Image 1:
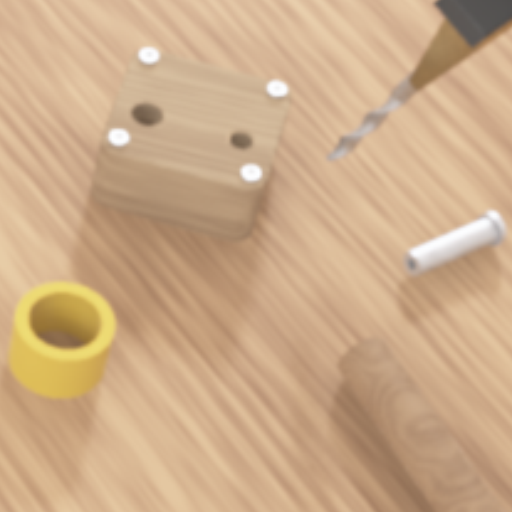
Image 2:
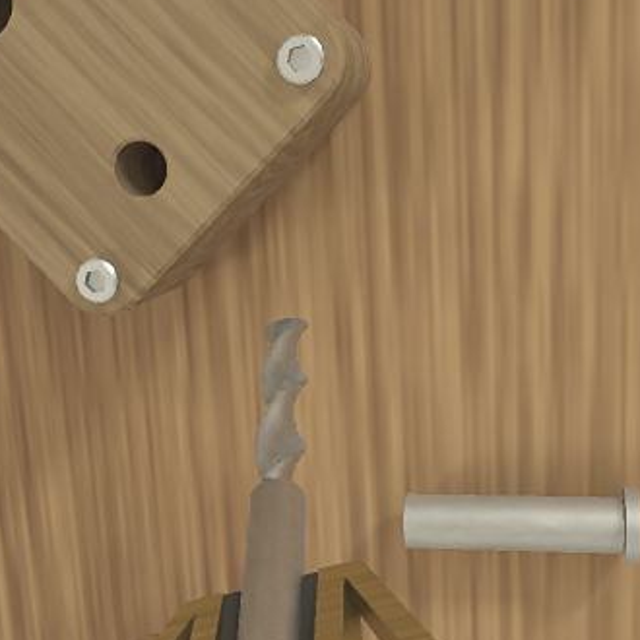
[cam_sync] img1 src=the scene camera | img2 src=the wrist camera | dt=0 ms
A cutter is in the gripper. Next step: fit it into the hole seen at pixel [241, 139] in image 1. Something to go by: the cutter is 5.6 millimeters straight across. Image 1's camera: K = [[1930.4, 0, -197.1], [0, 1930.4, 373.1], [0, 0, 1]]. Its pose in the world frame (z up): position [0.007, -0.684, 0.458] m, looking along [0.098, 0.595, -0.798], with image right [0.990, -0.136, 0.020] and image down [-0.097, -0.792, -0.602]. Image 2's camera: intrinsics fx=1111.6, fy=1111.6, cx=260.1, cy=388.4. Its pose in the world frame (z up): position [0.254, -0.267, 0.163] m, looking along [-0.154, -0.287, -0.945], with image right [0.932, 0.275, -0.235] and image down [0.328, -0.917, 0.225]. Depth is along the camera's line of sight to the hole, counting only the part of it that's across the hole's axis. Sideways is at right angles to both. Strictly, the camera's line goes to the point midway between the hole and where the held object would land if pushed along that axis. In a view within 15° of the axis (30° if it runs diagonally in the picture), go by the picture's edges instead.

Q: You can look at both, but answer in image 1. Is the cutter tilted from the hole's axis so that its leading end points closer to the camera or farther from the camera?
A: farther

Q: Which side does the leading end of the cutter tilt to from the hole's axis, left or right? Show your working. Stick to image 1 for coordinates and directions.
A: Leading end at [332, 156]
30 mm back along its center line: [388, 106]
If it were straight, that would be at [356, 86]
The difference has a component of 35.6 px right
At about 3.49 px/mm, that's 35.6 / 3.49 = 10.2 mm
Its tail end leans asin(10.2 / 30) = 20° that way, so its leading end points left
Answer: left
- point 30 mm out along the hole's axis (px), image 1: [261, 69]
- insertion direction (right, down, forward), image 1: [-0.02, 0.60, 0.80]
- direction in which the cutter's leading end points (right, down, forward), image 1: [-0.31, 0.40, 0.86]
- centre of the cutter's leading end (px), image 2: [287, 327]
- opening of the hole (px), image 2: [139, 169]
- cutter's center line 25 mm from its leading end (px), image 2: [281, 435]
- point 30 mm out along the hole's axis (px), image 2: [41, 180]
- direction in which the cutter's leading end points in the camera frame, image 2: [0.05, -0.51, 0.86]
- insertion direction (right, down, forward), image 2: [0.24, -0.23, 0.95]
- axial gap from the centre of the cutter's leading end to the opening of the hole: 2.6 mm
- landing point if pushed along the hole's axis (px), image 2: [291, 323]
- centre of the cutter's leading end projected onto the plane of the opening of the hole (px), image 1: [330, 162]

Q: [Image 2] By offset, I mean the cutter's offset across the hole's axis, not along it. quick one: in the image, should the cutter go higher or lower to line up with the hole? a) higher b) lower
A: a

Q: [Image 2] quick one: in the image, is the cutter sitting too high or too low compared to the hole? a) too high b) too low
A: b
